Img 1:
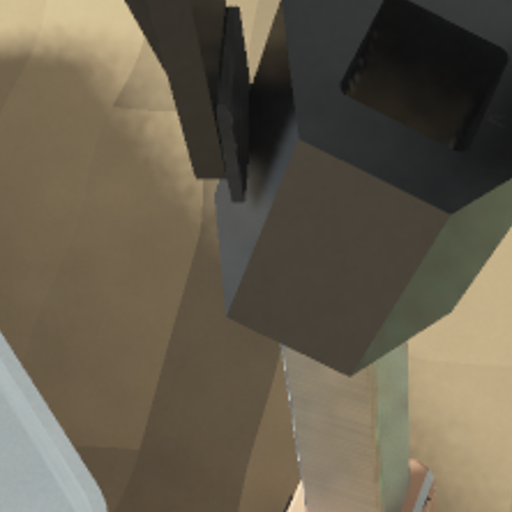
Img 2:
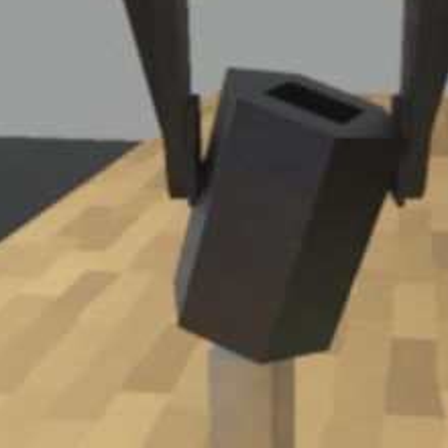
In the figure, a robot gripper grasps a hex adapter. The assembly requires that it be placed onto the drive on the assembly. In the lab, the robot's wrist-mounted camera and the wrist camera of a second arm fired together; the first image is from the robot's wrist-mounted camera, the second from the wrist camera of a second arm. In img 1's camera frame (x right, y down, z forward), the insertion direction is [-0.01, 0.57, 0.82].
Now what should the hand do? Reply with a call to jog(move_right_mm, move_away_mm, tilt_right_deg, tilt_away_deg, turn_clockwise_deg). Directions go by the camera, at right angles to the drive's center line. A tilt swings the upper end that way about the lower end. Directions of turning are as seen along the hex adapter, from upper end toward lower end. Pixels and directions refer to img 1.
jog(0.7, 3.5, -15, 8, -2)
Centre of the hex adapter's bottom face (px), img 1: (332,255)
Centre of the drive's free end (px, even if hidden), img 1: (339,262)
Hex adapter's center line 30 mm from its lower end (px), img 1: (403,117)
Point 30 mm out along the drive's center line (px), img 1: (326,100)
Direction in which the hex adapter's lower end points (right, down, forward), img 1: [-0.29, 0.46, 0.84]
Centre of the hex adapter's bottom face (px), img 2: (249,316)
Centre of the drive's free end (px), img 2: (252,344)
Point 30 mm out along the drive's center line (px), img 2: (249,178)
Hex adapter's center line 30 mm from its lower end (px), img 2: (299,153)
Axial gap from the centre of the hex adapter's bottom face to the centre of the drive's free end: 7 mm
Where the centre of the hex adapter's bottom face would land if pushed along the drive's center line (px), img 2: (249,353)
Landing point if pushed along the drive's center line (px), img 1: (335,288)

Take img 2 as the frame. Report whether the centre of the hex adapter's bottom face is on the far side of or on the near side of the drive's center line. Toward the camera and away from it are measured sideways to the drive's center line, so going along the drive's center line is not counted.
Near side

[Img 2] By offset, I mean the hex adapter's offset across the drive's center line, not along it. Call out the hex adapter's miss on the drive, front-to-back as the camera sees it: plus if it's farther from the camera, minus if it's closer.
-4 mm
